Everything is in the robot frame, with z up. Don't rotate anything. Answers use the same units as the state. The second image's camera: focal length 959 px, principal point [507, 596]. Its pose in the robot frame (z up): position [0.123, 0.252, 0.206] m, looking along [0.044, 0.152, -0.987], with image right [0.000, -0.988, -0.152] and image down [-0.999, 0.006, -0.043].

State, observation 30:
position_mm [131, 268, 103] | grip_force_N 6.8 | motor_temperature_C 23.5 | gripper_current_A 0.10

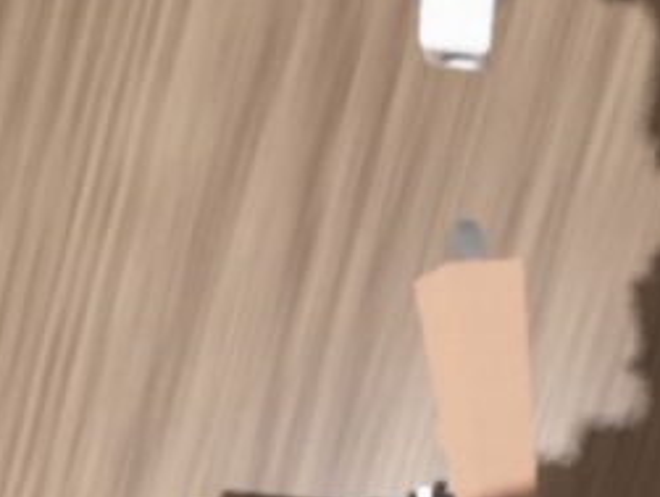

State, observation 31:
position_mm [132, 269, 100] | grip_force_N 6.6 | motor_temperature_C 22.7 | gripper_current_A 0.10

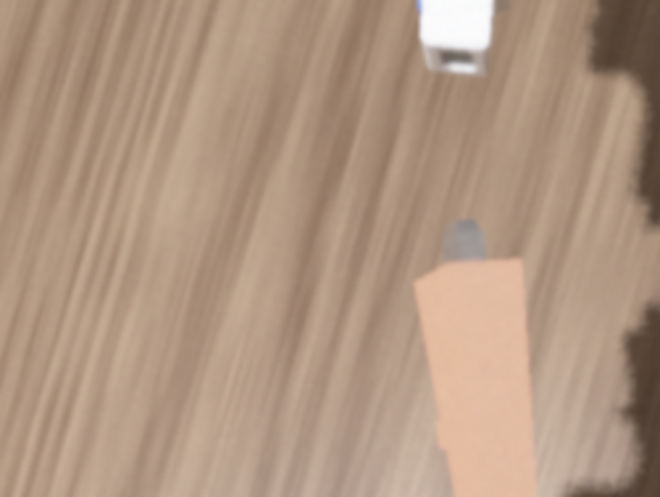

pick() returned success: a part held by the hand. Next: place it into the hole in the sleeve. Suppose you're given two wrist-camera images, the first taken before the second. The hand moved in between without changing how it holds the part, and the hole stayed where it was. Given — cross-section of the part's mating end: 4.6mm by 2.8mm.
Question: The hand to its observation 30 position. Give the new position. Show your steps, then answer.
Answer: Now at [132, 269, 100]
Move by [-1, -1, 3]
x: 132 - 1 = 131
y: 269 - 1 = 268
z: 100 + 3 = 103
So: [131, 268, 103]
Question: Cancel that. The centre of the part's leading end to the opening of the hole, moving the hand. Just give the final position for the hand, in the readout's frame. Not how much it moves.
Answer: [145, 268, 106]
